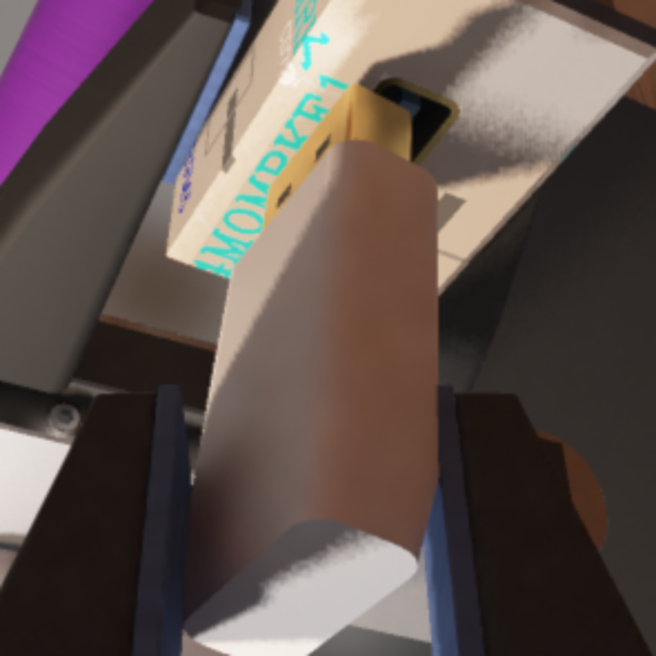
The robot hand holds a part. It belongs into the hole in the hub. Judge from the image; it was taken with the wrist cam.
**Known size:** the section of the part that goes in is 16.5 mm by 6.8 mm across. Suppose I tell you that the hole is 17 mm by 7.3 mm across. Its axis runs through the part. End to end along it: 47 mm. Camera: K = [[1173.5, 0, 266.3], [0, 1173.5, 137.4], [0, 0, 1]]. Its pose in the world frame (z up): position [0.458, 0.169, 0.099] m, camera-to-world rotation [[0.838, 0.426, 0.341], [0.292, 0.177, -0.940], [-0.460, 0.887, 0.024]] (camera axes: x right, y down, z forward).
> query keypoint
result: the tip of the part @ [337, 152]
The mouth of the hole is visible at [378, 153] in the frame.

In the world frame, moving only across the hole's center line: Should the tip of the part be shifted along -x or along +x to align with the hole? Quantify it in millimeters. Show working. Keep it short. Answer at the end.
Move right ≈ 4.0 mm, along [0.80, 0.36, -0.49]
Move farther from the camera ≈ 2.6 mm, along [0.60, -0.47, 0.64]
x: 4.0 × 0.8 + 2.6 × 0.6 = 4.8 mm
Answer: +x, 4.8 mm
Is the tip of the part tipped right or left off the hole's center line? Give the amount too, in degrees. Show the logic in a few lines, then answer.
Tip at [337, 152]
30 mm back along its center line: [313, 400]
If it were straight, that would be at [340, 411]
The difference has a component of 26.0 px left
At about 12.82 px/mm, that's 26.0 / 12.82 = 2.0 mm
Its back end leans asin(2.0 / 30) = 4° that way, so its tip points right
Answer: Right, 4 deg
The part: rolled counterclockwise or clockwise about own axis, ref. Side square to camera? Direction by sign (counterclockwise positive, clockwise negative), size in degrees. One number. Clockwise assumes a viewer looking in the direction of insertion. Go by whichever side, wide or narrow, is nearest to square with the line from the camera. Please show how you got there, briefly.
Across its tip, its midline runs from [307, 136] to [367, 166]
Square to the camera, that would run from [303, 148] to [372, 155]
So it's rolled about 27° clockwise
Answer: -27
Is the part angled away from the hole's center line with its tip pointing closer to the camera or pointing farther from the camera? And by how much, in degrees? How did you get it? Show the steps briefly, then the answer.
Tip at [337, 152]
30 mm back along its center line: [313, 400]
If it were straight, that would be at [340, 411]
The difference has a component of 10.6 px closer to the camera
At about 7.58 px/mm, that's 10.6 / 7.58 = 1.4 mm
Its back end leans asin(1.4 / 30) = 3° that way, so its tip points farther from the camera
Answer: Farther, 3 deg
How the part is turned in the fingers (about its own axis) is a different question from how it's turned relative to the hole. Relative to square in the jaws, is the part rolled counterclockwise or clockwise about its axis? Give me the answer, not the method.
Clockwise
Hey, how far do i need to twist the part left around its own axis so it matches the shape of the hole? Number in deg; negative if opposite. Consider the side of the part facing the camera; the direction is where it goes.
3
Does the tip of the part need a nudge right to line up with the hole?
Yes
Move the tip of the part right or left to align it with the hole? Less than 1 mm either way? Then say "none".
Right
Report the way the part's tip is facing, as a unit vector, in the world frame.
[0.08, -0.80, -0.59]
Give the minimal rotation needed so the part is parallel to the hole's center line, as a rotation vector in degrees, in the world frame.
[0, 3, -4]
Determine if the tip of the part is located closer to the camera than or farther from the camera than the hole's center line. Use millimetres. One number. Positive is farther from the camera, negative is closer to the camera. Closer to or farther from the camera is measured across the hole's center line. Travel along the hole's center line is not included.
-2.6
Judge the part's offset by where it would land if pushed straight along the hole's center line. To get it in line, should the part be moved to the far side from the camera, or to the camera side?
To the far side from the camera, 2.6 mm.
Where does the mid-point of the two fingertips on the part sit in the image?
[305, 436]
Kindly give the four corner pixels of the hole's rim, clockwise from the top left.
[389, 81], [455, 108], [368, 217], [306, 194]
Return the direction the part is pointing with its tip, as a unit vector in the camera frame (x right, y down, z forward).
[0.11, -0.63, 0.77]
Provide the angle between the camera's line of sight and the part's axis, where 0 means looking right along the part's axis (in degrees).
40 deg
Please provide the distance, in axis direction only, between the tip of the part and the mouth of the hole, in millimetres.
2.5 mm
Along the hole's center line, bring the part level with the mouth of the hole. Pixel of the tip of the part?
[337, 134]
